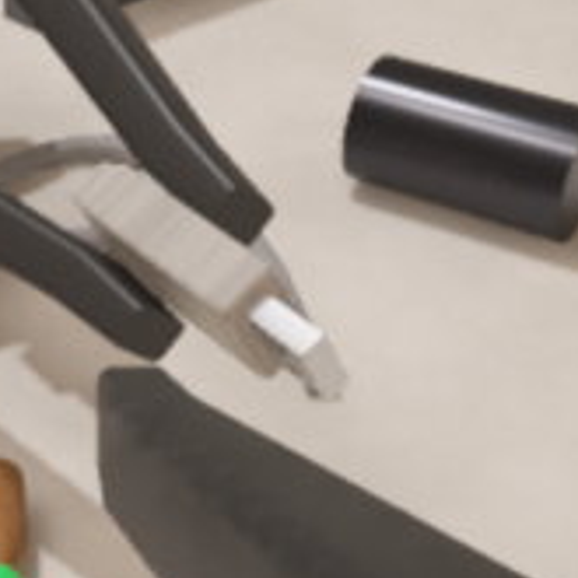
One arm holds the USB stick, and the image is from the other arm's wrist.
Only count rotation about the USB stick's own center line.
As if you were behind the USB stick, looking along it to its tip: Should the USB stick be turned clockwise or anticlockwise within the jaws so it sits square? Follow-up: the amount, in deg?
18° clockwise
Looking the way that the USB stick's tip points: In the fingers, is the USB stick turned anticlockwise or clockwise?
Anticlockwise
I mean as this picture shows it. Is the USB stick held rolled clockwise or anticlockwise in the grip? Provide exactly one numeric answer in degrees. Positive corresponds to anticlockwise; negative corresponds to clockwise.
-18
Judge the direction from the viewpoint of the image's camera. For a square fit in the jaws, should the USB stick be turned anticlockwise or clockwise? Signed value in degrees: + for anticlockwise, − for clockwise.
18
